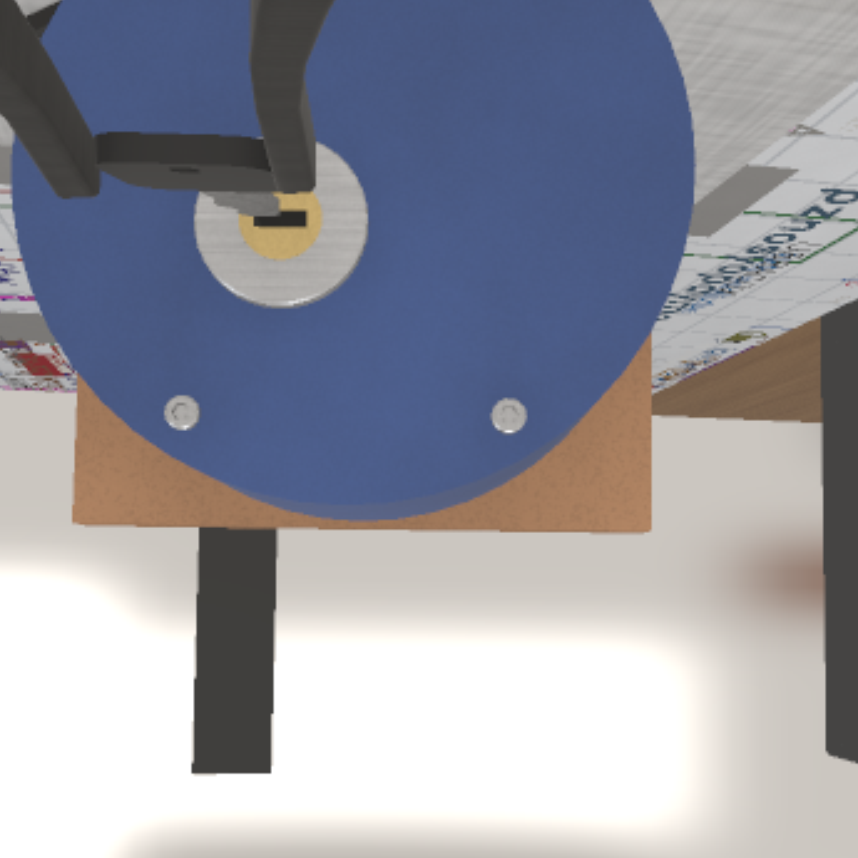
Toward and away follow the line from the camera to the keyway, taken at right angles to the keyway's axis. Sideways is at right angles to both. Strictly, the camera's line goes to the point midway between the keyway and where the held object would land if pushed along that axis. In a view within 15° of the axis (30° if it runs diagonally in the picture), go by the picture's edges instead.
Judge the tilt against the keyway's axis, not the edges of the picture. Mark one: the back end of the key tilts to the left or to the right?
left
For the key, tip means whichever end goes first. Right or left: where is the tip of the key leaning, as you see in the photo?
right
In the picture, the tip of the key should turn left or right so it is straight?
left
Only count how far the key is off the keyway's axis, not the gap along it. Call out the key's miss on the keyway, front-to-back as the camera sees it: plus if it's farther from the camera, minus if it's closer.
+2.8 mm
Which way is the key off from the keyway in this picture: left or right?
left
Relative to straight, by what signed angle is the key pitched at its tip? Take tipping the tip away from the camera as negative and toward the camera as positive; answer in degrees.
-13°
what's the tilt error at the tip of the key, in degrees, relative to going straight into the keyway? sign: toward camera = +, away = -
-13°
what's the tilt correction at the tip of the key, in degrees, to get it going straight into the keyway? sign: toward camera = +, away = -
+13°
